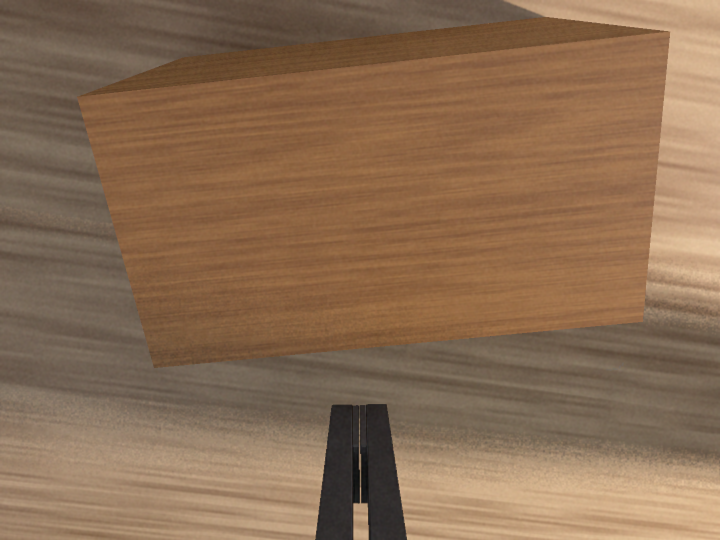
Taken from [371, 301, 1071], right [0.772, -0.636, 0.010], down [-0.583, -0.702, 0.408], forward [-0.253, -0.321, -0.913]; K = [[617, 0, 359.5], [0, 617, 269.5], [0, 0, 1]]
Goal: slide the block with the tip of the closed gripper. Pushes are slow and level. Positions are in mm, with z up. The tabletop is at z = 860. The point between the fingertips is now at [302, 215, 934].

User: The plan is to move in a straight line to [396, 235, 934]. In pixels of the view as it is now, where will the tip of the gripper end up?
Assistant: [624, 166]

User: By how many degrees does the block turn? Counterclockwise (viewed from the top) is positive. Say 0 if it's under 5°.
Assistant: 31
